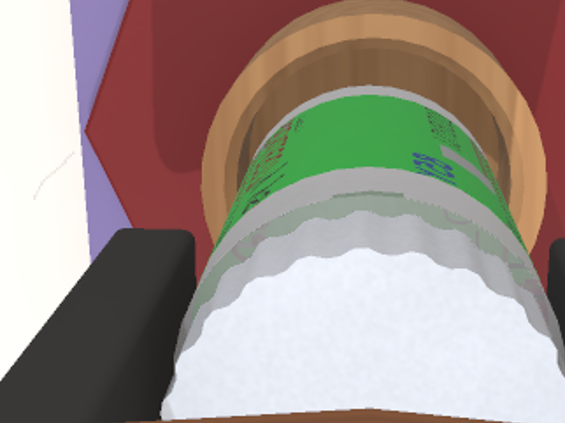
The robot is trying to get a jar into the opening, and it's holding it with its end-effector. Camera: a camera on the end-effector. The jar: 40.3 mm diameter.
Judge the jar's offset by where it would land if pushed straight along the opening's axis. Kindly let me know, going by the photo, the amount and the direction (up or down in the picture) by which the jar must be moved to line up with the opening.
Up, 1.1 mm
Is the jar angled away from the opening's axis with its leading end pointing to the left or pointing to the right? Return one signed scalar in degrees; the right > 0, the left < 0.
-0.3
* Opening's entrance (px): (374, 188)
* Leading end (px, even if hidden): (369, 209)
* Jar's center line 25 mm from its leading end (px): (369, 257)
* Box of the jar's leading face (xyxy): [256, 97, 482, 315]
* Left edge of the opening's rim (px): (235, 188)
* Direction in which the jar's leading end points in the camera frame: [-0.01, -0.27, 0.96]
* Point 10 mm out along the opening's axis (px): (374, 204)
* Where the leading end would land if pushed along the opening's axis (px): (369, 195)
